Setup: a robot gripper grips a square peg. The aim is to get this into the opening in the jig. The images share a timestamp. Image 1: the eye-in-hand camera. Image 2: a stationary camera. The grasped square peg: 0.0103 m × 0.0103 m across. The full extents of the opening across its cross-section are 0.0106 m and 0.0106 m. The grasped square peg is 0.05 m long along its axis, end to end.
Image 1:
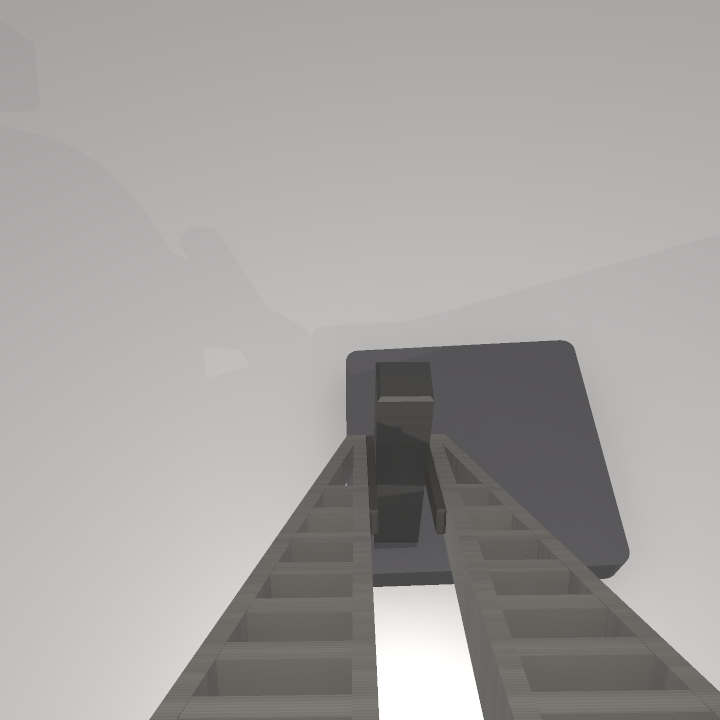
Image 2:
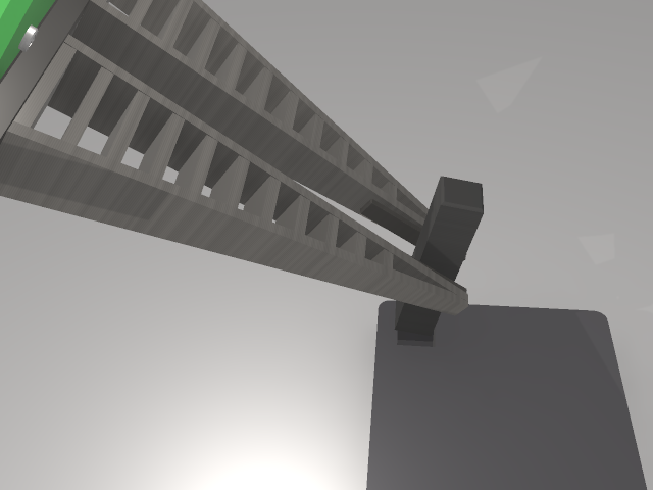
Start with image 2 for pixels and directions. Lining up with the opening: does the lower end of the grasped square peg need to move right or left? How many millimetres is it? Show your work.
Bottom at (412, 319), opening at (416, 331)
Gap along the axis ≈ 4.9 mm
Pushed straight in, it lands at (411, 331)
Its miss has a component of 4.5 px left
Scale that way ≈ 3.52 px/mm
Offset = 4.5 / 3.52 = 1.3 mm
=> 1.3 mm right
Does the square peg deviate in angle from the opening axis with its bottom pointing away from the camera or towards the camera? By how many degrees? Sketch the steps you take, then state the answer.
If it were straight, the square peg would be seen about 43° from end-on
It's seen about 41° from end-on
Its back end leans 43 - 41 = 2° towards the camera, so its bottom points away from the camera
=> 2° away
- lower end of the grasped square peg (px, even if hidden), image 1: (394, 524)
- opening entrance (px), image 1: (394, 526)
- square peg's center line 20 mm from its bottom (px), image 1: (398, 474)
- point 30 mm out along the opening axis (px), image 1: (392, 474)
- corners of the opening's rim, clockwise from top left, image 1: (372, 507), (414, 505), (417, 547), (373, 548)
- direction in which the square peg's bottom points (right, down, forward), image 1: [0.00, 0.73, 0.69]
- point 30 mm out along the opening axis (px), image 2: (422, 254)
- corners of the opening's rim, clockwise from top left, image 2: (398, 317), (434, 319), (435, 347), (397, 344)
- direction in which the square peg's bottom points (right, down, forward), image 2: [-0.16, 0.68, 0.72]
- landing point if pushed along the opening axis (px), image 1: (395, 531)
